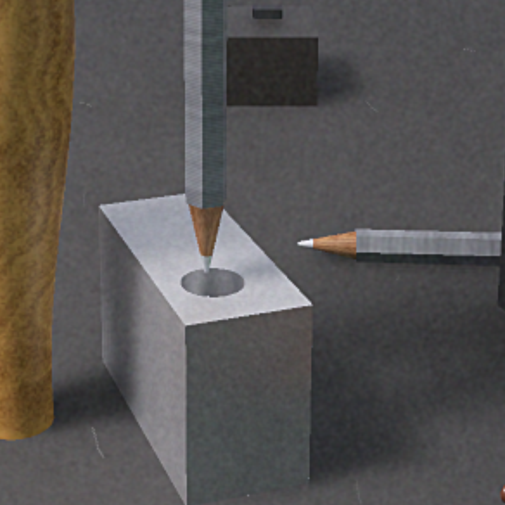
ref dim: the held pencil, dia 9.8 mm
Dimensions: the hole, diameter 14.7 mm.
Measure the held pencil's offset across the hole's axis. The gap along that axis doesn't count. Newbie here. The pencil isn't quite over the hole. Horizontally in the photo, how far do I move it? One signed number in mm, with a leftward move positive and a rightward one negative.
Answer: -1 mm
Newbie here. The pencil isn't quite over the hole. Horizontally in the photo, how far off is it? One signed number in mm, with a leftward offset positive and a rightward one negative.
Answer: +1 mm
